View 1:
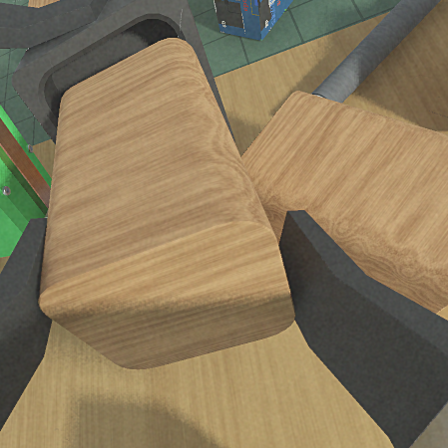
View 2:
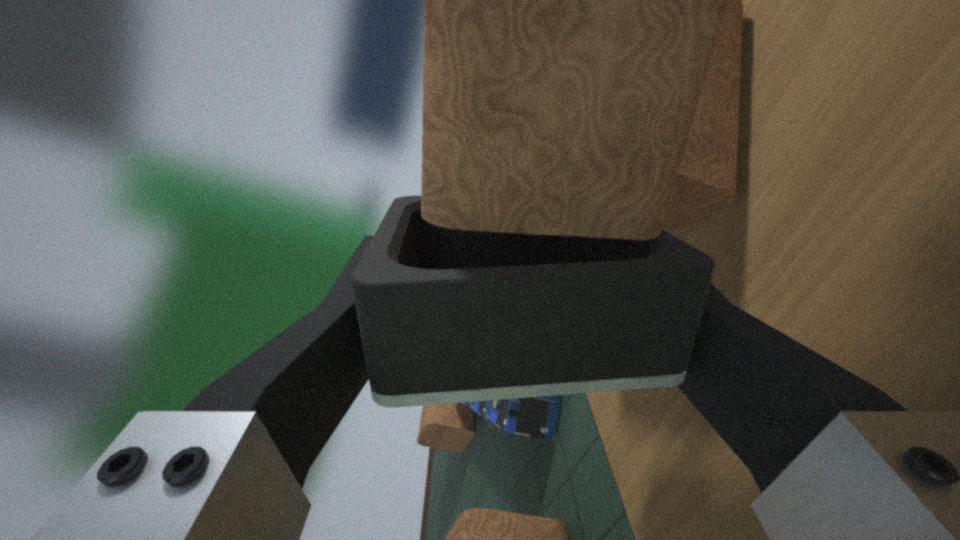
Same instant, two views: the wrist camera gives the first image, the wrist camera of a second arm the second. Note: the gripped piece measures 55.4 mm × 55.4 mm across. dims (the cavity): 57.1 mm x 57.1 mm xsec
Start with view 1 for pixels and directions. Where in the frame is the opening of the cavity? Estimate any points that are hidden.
(131, 116)
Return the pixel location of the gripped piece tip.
(145, 126)
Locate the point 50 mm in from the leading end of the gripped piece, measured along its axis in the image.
(160, 209)
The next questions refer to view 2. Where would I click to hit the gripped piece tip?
(527, 204)
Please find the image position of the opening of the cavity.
(511, 220)
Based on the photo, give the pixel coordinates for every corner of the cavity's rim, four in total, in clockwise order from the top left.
(413, 199), (579, 193), (672, 253), (389, 268)
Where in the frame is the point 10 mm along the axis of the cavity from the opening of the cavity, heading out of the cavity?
(512, 182)
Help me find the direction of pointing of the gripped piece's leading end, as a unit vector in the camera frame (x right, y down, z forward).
[-0.08, 0.91, 0.40]
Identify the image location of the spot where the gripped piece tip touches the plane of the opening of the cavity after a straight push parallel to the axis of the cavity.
(527, 215)
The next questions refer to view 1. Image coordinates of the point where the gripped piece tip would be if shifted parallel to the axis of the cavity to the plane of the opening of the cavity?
(145, 122)
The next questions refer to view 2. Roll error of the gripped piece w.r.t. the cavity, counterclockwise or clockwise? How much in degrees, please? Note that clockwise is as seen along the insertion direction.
Clockwise, 1.3°
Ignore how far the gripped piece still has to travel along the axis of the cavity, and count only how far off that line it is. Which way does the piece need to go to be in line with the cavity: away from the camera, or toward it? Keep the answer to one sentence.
It needs to go toward the camera.
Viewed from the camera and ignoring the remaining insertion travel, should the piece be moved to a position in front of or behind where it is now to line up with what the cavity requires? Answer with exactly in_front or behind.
in_front
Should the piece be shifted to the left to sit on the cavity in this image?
Yes
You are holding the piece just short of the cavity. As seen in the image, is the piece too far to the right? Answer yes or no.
Yes
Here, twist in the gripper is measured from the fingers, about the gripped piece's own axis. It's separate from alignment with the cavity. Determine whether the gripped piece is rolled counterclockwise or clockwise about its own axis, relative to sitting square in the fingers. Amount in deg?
Counterclockwise, 24.3°
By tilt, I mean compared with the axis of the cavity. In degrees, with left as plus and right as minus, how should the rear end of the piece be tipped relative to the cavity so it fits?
+5.4°
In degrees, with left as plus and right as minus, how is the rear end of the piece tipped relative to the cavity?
-5.4°
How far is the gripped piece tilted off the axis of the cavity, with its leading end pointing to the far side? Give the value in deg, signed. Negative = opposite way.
-1.0
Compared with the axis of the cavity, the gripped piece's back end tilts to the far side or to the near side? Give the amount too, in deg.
Far side, 1.0°
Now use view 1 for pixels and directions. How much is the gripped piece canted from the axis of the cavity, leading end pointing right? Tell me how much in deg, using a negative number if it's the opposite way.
-2.0
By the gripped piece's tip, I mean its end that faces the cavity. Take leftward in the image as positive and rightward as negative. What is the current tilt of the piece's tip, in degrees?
2.0°
